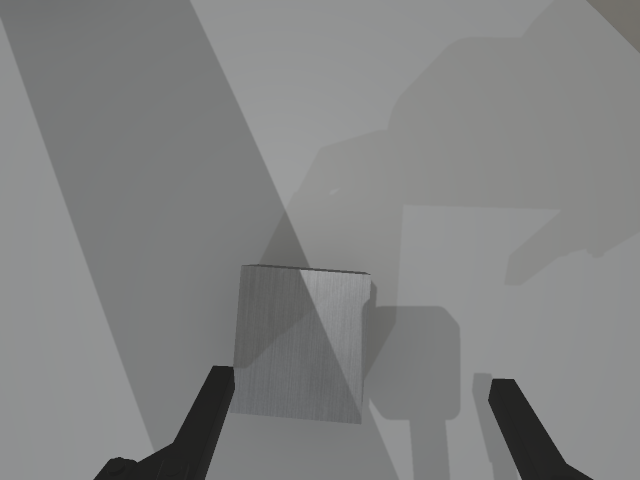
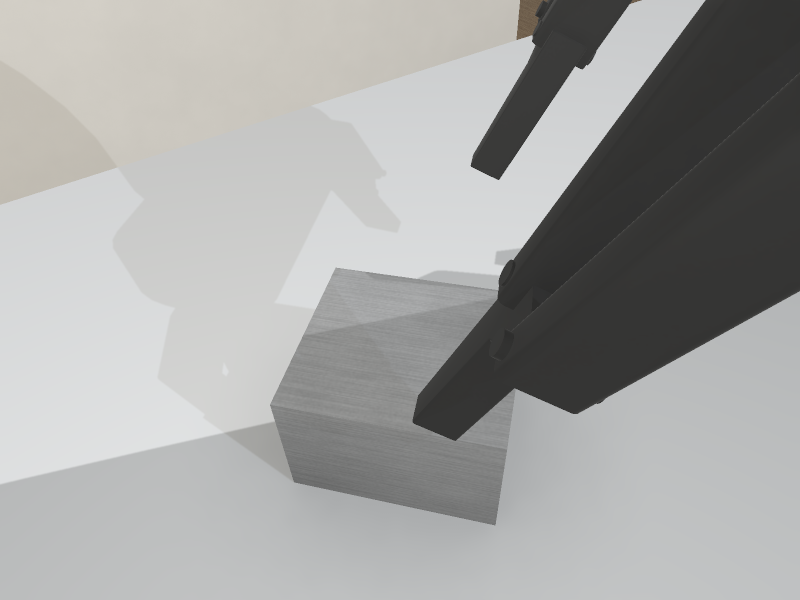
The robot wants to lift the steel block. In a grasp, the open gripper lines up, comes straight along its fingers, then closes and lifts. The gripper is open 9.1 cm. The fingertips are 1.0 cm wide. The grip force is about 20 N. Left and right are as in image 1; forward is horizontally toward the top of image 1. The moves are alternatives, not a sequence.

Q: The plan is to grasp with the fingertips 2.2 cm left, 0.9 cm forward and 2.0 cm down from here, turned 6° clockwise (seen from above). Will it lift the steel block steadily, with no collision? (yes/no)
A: yes

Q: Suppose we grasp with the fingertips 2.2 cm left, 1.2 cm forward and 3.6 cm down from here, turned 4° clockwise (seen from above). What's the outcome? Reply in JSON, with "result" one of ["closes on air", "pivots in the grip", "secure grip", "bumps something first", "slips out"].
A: {"result": "secure grip"}

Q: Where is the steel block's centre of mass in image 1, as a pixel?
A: (304, 335)

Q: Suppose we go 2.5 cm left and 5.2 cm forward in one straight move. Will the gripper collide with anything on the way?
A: No

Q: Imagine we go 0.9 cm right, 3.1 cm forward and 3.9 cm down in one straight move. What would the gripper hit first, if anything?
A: The steel block

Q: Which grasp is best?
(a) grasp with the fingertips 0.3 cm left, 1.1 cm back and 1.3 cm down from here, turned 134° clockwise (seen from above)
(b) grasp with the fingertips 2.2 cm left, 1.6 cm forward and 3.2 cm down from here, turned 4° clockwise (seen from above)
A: (b)

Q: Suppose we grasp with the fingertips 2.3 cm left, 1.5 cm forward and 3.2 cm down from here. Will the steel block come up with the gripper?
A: Yes.

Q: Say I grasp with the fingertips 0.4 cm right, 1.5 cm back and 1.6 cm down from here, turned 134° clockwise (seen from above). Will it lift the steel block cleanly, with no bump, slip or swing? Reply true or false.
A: false

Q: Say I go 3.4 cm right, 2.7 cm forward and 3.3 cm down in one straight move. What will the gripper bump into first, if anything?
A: The steel block

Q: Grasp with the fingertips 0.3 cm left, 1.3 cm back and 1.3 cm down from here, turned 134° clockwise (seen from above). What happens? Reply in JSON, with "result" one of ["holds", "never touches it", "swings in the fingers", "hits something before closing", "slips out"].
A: {"result": "slips out"}

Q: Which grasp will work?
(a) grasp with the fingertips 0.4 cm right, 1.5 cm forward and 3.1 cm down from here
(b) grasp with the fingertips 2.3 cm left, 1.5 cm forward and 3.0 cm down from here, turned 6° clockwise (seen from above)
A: (b)

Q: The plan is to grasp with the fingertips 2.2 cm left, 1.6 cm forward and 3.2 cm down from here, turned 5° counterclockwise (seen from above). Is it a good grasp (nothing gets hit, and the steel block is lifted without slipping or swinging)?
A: Yes

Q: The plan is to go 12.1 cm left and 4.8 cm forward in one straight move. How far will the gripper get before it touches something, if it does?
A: All the way
